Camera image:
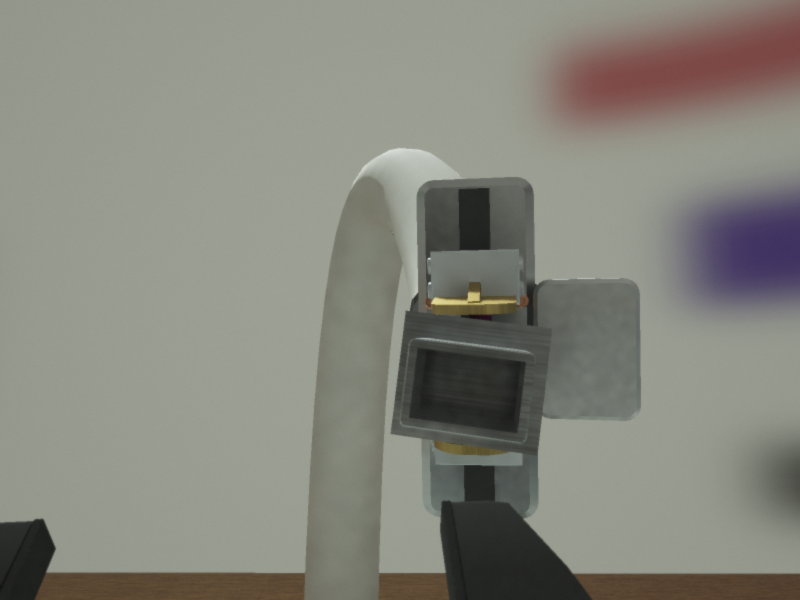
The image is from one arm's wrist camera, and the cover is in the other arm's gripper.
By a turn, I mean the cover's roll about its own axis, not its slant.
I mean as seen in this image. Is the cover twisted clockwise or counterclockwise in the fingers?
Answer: Clockwise
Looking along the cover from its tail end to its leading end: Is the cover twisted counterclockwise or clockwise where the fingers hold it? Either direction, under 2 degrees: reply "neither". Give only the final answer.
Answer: Counterclockwise
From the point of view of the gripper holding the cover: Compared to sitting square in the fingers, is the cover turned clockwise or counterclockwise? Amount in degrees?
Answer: 8 degrees counterclockwise
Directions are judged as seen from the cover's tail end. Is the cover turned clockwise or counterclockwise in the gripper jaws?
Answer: Counterclockwise
